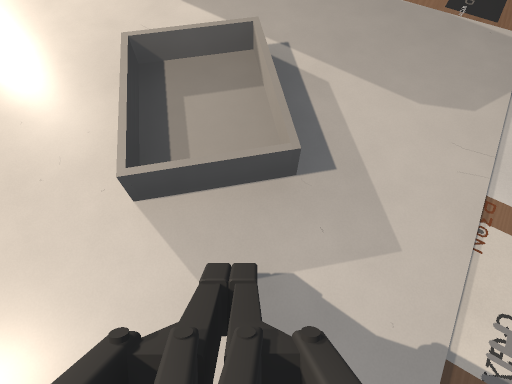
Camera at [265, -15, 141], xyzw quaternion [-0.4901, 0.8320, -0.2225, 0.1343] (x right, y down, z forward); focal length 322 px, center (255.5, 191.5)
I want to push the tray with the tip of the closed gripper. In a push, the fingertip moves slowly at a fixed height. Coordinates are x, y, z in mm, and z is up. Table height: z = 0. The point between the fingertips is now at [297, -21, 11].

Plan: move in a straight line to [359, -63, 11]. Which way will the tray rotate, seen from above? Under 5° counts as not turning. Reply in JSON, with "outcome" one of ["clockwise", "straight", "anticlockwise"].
{"outcome": "anticlockwise"}

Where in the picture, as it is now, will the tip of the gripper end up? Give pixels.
[251, 140]

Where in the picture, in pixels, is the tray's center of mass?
[203, 104]

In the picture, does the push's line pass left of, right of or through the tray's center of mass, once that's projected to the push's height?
Right of it
